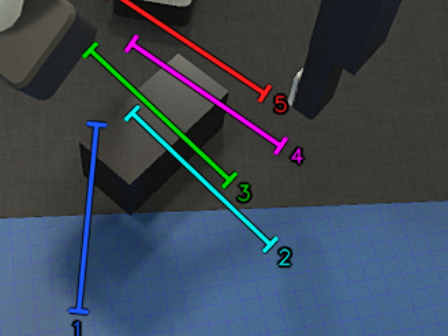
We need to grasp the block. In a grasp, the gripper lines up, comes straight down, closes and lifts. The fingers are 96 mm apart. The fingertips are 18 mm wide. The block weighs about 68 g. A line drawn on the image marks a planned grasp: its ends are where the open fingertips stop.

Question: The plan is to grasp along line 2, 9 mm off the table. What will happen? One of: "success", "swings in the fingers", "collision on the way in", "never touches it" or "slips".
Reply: success
